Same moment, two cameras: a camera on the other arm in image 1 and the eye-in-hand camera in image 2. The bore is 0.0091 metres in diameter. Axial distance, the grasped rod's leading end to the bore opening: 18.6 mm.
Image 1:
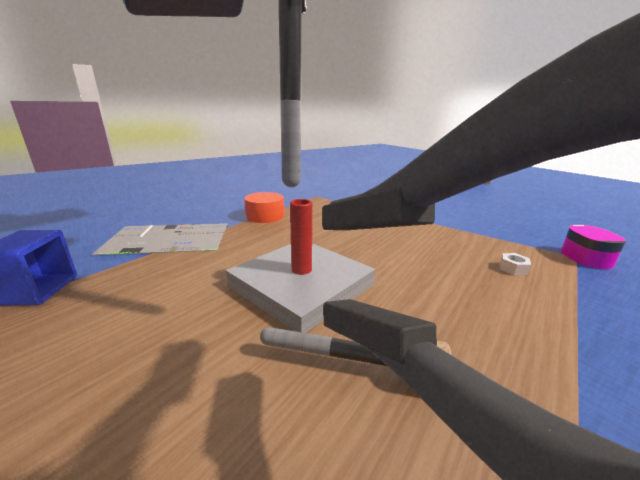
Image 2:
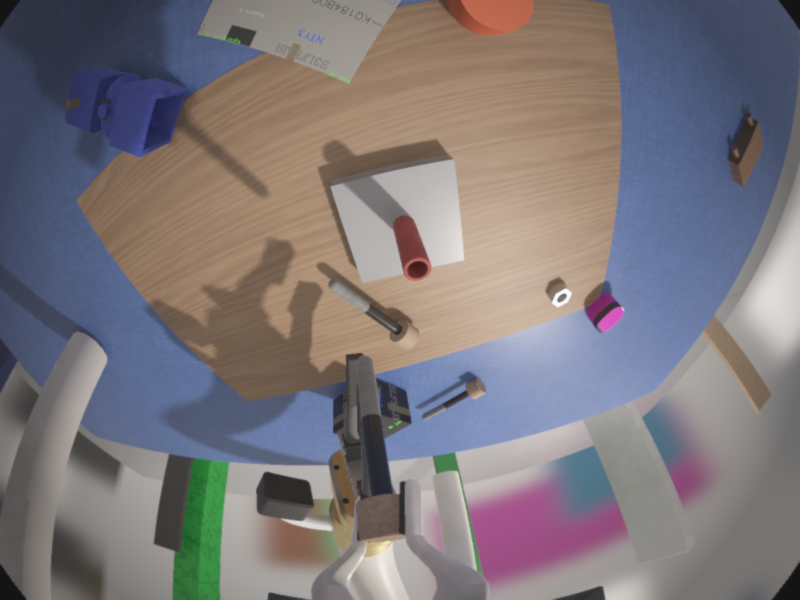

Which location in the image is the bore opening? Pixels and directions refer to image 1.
(301, 201)

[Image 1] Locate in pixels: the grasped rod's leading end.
(291, 187)

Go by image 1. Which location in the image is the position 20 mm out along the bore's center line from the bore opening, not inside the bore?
(300, 164)

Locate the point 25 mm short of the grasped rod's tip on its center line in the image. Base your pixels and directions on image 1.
(290, 119)

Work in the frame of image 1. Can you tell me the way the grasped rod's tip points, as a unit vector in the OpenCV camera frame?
[-0.03, 0.93, 0.36]

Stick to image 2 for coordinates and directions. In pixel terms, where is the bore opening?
(417, 269)

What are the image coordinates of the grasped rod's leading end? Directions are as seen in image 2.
(364, 357)

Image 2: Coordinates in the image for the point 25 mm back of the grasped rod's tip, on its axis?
(369, 405)

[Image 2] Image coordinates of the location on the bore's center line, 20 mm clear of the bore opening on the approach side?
(426, 300)

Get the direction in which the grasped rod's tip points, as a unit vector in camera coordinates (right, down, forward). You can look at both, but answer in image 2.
[-0.16, -0.60, 0.78]

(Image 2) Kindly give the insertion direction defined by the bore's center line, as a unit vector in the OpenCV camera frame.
[-0.12, -0.64, 0.76]

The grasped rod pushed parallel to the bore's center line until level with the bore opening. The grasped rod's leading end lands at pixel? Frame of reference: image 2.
(362, 327)

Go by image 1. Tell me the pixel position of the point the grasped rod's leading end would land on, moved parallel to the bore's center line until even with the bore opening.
(292, 230)

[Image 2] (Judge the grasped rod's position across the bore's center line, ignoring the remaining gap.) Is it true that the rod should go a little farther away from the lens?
No

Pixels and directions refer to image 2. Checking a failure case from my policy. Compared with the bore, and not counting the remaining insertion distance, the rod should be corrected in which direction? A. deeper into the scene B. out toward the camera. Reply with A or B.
B

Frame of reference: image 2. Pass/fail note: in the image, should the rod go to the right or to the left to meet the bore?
To the right

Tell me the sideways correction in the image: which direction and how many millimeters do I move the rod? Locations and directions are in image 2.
Right, 28.4 mm

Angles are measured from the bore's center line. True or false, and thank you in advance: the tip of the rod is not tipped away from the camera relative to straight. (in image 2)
False

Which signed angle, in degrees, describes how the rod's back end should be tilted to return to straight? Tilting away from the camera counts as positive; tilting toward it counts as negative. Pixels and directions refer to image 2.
+2°

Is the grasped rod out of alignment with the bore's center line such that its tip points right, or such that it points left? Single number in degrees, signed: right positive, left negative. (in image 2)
-3
